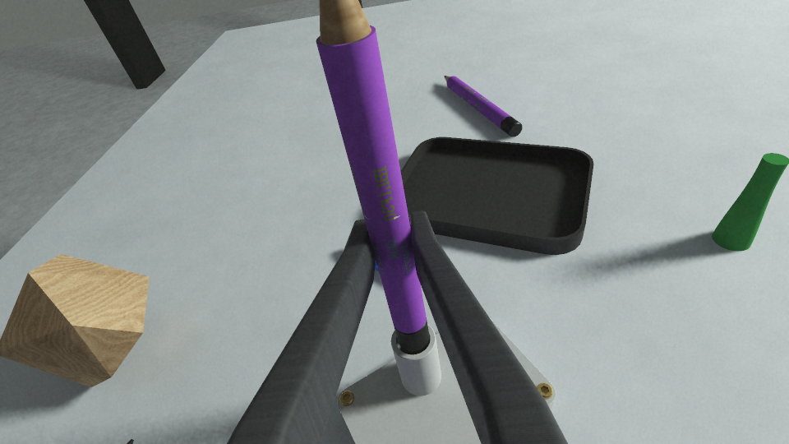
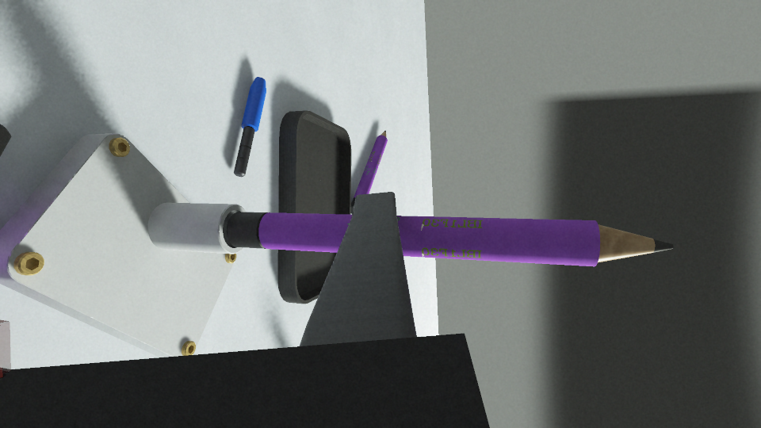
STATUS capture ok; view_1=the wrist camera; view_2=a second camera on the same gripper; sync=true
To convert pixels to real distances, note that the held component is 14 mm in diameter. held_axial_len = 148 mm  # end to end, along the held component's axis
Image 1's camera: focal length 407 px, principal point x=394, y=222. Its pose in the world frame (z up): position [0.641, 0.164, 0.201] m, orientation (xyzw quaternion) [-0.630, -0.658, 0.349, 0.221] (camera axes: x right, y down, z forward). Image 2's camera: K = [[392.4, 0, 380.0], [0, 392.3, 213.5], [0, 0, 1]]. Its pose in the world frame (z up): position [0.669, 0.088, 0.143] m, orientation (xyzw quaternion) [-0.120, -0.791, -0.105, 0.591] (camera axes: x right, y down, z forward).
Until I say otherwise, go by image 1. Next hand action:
It's lined up and straight, so slide it straight in.
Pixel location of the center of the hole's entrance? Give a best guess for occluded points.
x=413, y=338
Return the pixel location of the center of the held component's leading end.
x=413, y=338
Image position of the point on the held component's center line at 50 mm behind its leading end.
x=396, y=261
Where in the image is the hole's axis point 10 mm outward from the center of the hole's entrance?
x=410, y=325
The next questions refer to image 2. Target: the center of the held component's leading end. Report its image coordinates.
x=236, y=229
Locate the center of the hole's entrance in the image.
x=235, y=229
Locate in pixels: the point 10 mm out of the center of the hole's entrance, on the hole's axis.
x=257, y=229
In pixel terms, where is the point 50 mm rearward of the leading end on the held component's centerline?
x=355, y=234
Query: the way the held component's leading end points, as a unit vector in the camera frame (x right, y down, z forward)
[-0.96, -0.02, 0.28]
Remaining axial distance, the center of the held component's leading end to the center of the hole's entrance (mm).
0.2 mm
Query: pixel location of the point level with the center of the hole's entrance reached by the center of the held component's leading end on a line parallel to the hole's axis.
x=236, y=229
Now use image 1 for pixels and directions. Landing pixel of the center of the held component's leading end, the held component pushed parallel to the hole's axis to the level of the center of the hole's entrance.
x=413, y=338
